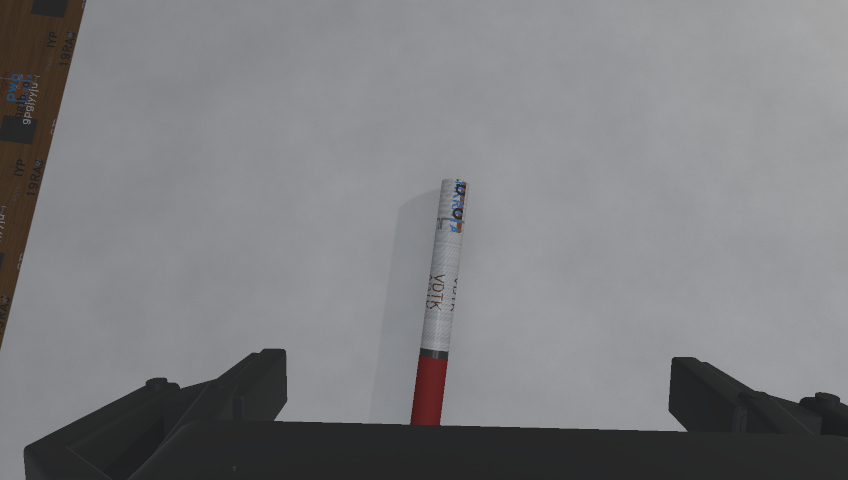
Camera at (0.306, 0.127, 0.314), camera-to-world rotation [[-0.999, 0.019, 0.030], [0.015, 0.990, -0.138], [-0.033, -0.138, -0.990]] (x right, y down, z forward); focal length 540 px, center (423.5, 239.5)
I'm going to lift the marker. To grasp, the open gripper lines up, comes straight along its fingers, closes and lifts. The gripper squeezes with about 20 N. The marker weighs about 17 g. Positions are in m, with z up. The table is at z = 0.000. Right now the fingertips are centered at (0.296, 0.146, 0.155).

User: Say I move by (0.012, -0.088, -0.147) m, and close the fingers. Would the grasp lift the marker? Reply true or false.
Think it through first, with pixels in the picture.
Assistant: Open fingertips: (341, 193) and (529, 195)
Their height above the table: 0.008 m
Way in: clear.
The fingers overlap it by 0.010 m from their tips.
Width at the pads: 0.015 m
Once gripped, the pads press on it head-on.
Weight: about 17 g
Center of mass: (440, 303)
The pads can hold that.
Answer: true
